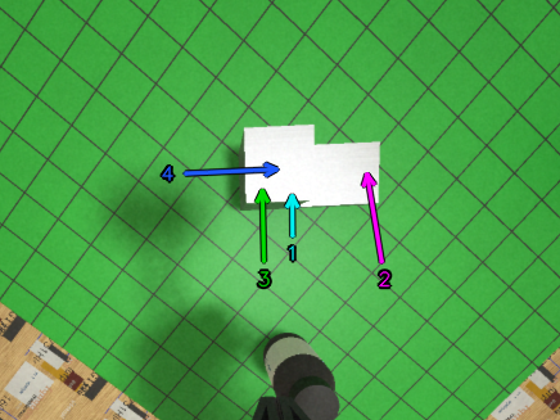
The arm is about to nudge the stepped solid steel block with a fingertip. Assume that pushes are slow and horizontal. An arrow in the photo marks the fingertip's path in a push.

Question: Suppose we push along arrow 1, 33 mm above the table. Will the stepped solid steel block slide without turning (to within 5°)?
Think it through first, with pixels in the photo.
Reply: The push goes from (292, 236) to (292, 196).
In the photo, it goes mostly up.
The center of mass is at (290, 174).
The push's line passes through the center of mass.
Pushing up, through the center of mass, slides it with almost no turn.
Answer: Yes.
